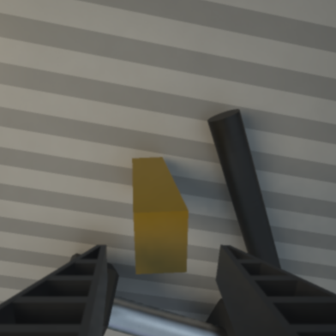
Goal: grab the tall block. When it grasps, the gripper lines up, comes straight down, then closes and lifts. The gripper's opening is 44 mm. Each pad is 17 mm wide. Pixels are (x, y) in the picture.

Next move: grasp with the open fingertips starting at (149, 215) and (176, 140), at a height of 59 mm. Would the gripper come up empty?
Yes.
